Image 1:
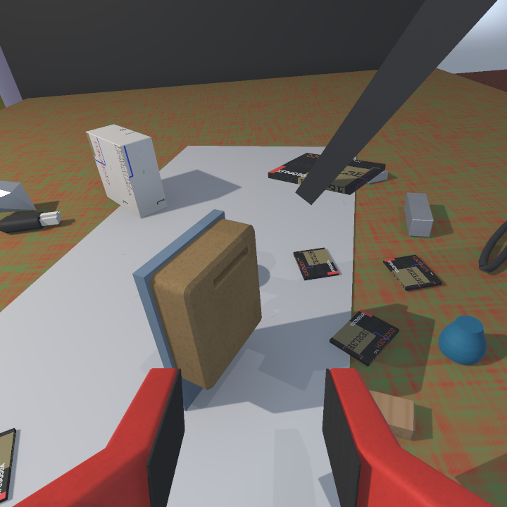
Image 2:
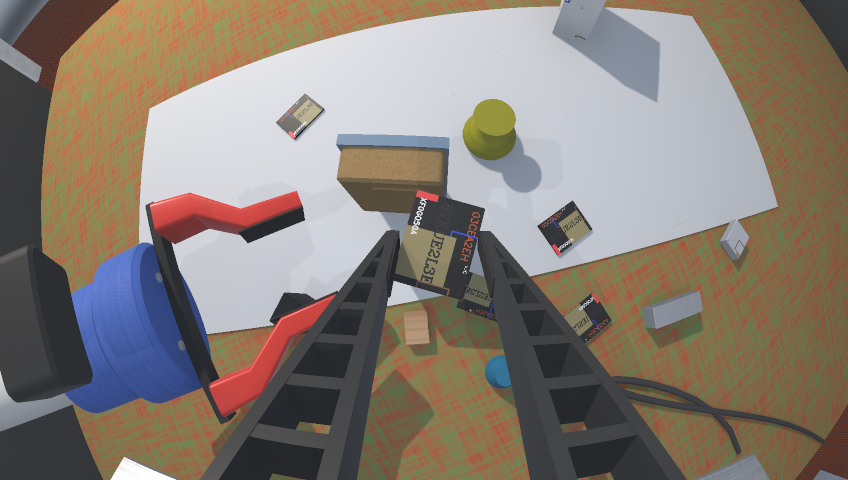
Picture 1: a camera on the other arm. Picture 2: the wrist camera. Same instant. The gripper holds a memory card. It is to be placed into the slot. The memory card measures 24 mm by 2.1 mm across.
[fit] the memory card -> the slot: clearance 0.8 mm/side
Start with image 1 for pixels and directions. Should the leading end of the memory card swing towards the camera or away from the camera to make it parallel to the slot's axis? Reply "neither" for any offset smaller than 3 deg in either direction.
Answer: Towards
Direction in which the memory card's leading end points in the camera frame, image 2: [0.28, -0.94, 0.20]
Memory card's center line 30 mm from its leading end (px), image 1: [363, 177]
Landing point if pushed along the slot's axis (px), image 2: [453, 162]

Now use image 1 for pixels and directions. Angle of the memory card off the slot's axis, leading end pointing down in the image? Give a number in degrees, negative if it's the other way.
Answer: -4

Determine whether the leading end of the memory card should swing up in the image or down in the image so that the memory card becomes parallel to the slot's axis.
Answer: Down
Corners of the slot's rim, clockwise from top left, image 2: [370, 186], [427, 189], [427, 191], [372, 188]
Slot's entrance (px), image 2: [399, 189]

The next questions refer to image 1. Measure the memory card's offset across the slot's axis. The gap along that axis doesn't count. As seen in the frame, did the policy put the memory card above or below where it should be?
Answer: Above

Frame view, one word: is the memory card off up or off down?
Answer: up
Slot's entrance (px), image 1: [233, 265]
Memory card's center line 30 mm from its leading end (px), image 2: [427, 284]
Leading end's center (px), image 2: [451, 199]
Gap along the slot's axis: 13.8 mm
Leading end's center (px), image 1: [288, 164]
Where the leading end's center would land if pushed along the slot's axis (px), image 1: [255, 160]

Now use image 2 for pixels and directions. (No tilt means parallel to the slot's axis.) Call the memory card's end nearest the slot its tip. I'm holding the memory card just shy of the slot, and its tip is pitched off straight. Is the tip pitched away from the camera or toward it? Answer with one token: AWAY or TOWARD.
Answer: AWAY

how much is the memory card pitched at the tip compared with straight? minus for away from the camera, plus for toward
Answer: -2°
